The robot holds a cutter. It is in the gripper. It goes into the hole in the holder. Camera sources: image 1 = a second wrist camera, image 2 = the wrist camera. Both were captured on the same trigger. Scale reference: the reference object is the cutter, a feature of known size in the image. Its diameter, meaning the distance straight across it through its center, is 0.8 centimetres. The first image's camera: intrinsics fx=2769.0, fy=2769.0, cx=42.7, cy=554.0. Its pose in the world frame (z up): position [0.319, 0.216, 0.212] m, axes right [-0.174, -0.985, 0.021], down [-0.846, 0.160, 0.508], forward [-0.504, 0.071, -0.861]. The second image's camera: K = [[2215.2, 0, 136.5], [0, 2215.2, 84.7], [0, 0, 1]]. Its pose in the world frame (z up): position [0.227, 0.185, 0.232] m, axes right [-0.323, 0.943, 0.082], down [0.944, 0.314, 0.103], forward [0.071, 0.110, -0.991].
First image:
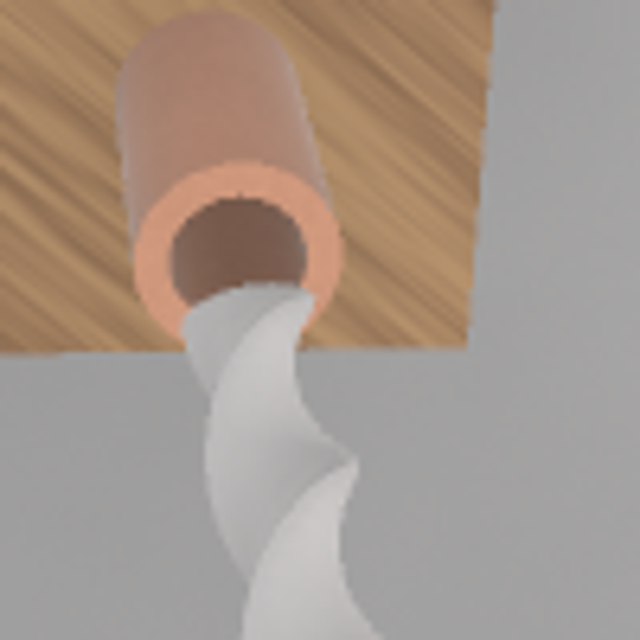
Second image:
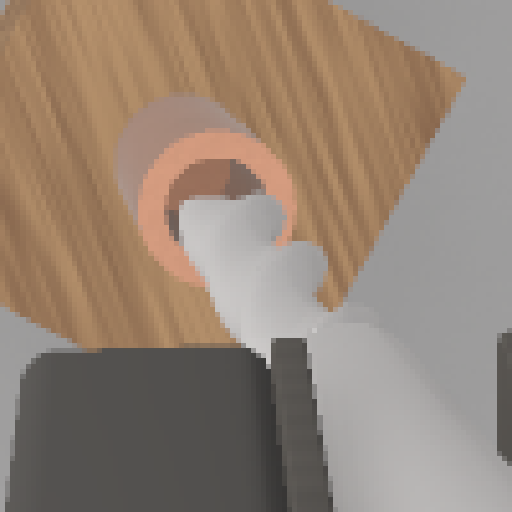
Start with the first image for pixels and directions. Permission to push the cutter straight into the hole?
Yes. It's lined up and straight, so slide it straight in.
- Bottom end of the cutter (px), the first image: [248, 313]
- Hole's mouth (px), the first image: [238, 260]
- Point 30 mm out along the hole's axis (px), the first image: [285, 504]
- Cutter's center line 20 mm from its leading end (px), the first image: [284, 478]
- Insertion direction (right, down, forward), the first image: [-0.02, -0.51, 0.86]
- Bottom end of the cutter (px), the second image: [229, 222]
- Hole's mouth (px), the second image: [217, 209]
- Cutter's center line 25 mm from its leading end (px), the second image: [271, 285]
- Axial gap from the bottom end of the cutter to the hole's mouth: 7 mm
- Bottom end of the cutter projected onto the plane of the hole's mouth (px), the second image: [218, 207]
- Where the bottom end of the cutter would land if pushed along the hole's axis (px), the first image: [238, 263]
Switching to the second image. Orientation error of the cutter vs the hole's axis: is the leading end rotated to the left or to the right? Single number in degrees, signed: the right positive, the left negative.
1
